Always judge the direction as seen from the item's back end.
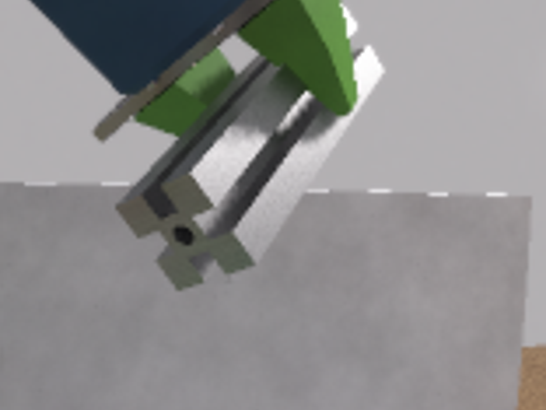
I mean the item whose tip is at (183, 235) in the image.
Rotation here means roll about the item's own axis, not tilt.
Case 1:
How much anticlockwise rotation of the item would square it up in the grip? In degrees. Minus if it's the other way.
-8
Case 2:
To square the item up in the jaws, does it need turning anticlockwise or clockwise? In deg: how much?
clockwise, 8°
